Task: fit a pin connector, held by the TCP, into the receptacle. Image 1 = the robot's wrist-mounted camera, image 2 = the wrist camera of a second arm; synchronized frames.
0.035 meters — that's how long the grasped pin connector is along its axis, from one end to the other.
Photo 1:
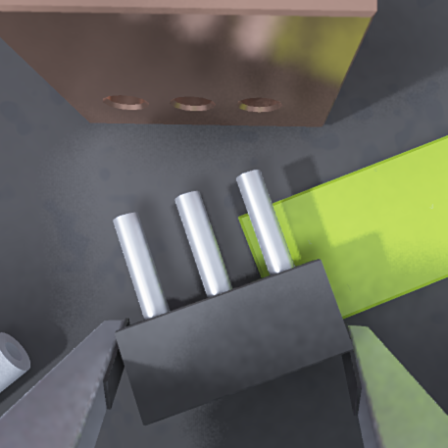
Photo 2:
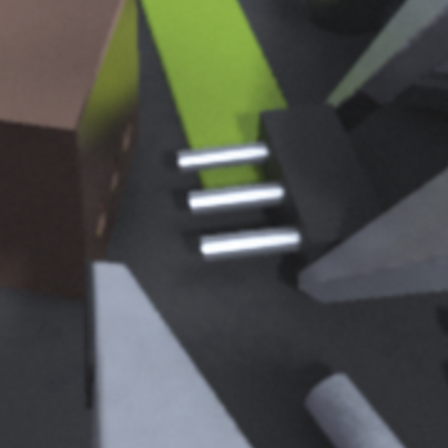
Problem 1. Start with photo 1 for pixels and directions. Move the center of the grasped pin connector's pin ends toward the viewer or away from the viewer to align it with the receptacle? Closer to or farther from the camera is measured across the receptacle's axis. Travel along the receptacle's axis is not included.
toward
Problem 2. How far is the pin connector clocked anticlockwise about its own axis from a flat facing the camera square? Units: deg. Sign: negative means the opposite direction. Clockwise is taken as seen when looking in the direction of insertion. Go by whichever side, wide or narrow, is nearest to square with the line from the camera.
4
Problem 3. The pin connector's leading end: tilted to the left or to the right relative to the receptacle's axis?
left
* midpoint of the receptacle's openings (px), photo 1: [192, 104]
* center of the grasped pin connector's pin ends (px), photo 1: [187, 195]
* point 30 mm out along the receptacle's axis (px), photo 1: [187, 271]
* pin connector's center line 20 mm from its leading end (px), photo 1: [222, 298]
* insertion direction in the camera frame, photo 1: [0.02, -0.99, 0.13]
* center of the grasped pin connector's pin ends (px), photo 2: [189, 203]
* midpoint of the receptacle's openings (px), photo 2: [114, 172]
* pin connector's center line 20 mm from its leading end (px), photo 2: [284, 192]
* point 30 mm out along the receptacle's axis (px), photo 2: [260, 193]
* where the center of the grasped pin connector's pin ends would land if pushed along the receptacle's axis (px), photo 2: [114, 192]
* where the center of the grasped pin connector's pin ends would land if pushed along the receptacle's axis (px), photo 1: [189, 112]
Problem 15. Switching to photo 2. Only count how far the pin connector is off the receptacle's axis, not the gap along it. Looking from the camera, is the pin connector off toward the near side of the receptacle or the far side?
Far side
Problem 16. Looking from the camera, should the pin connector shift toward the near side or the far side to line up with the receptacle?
Near side
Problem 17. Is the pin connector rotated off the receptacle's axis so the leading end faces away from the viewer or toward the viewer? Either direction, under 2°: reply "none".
toward
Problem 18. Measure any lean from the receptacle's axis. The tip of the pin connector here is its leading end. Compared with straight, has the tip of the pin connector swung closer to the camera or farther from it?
closer
